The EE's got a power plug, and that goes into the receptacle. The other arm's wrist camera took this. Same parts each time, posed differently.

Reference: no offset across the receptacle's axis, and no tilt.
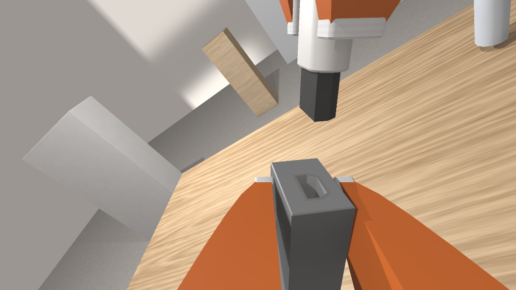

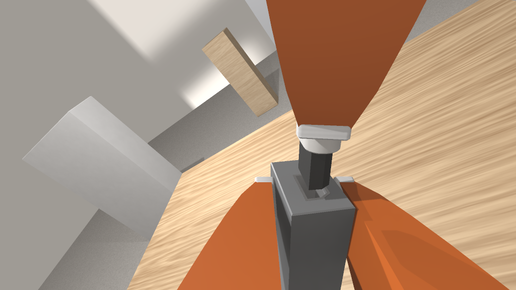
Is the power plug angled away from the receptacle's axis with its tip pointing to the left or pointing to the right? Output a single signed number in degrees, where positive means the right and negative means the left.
0

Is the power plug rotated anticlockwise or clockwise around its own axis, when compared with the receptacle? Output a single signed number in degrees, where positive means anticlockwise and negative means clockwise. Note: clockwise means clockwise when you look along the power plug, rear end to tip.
-3

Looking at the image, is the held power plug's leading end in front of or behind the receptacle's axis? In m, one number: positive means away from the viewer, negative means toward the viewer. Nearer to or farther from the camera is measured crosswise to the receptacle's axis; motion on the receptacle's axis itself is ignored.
-0.0020

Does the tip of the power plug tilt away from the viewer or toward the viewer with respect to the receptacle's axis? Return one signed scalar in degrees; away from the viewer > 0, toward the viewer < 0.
0

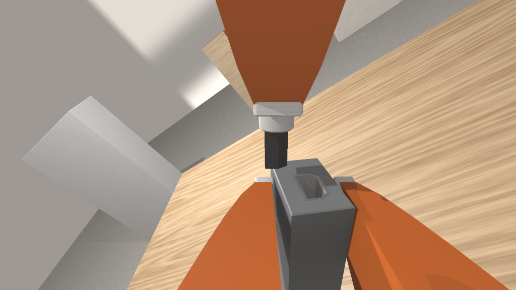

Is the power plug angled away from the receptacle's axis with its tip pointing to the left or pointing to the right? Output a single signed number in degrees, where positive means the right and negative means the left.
0

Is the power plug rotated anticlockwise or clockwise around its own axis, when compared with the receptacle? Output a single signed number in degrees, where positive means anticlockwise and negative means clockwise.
-13

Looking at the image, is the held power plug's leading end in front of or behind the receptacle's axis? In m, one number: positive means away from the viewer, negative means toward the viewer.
0.0015

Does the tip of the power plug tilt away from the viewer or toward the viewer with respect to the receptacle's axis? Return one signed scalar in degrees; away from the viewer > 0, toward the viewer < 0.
0
